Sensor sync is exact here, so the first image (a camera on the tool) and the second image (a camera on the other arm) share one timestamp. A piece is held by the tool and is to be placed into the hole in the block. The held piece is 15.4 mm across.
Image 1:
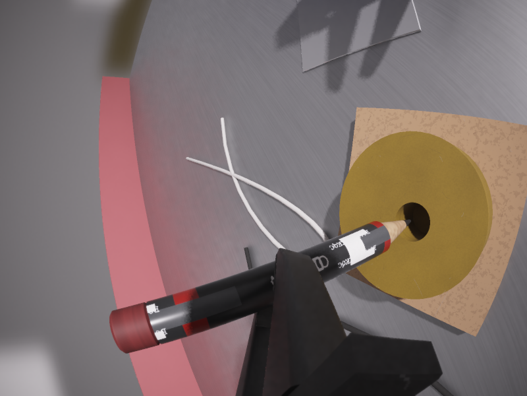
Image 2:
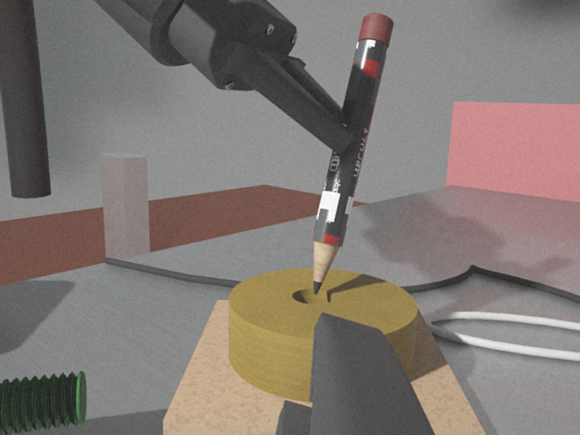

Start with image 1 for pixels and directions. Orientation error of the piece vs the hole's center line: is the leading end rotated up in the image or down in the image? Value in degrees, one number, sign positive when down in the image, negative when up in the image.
-6
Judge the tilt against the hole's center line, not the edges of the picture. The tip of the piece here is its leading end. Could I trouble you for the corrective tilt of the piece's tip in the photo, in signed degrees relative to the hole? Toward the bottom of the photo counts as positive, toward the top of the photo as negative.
+6°
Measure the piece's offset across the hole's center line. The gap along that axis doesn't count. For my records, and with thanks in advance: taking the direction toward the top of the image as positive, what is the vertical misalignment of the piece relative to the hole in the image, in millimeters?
+1 mm
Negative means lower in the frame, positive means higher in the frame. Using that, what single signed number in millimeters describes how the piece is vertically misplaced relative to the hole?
+1 mm
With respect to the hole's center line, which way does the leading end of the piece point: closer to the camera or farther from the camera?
Closer
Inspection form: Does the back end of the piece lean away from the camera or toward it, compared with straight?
The back end leans 17° away from the camera.
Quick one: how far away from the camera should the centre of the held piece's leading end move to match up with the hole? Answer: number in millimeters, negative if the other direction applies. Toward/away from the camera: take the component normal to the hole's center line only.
-1
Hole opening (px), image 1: (412, 222)
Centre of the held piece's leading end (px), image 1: (409, 220)
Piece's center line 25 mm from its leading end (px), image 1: (378, 236)
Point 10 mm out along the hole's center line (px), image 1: (405, 224)
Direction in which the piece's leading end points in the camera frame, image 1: [0.90, -0.24, 0.37]
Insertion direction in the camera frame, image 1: [0.80, -0.05, 0.60]
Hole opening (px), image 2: (313, 296)
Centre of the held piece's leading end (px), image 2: (315, 294)
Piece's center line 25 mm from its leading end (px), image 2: (326, 244)
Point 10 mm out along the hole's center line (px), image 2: (313, 277)
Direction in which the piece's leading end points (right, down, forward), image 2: [-0.23, 0.97, -0.03]
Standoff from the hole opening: 1 mm
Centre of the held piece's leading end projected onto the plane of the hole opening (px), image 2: (315, 296)
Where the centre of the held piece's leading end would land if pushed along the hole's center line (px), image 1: (410, 220)
